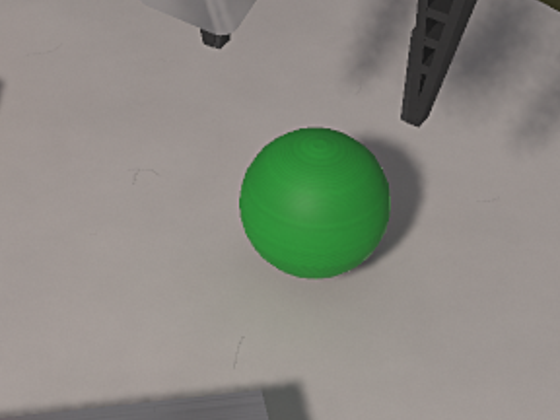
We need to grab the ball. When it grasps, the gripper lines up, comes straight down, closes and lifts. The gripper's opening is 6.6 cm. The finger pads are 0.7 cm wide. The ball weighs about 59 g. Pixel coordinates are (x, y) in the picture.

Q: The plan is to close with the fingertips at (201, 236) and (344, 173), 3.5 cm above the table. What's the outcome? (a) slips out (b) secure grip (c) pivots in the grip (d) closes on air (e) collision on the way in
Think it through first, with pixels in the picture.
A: Way in: a finger hits the ball at (351, 139).
Answer: e
